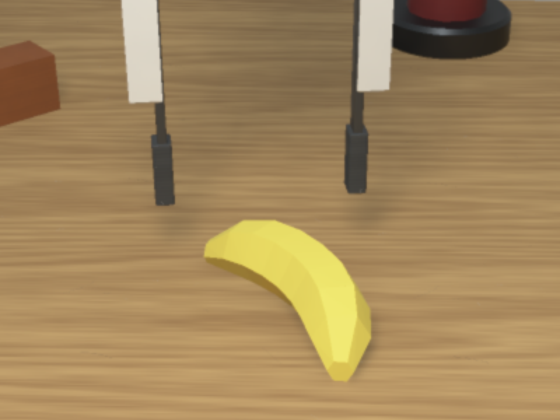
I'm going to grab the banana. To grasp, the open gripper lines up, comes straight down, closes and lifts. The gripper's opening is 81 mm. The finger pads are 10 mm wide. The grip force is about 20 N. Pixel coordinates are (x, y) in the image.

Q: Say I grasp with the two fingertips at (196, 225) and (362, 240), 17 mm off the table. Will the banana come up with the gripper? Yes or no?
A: No
